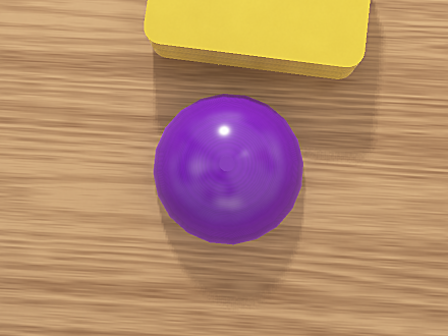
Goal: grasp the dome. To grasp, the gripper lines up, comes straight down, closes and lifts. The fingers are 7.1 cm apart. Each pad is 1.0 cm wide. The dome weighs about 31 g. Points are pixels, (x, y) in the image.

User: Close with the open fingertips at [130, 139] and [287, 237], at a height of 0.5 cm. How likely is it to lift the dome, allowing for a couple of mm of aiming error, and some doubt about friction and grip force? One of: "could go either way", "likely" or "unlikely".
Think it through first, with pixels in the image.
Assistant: Way in: clear.
The fingers overlap it by 2.4 cm from their tips.
Width at the pads: 5.5 cm
Once gripped, the pads press on it about 15° from head-on.
Weight: about 31 g
Center of mass: [227, 166], 1.1 cm horizontally from the middle of where it's gripped
The pads can hold that.
Answer: likely
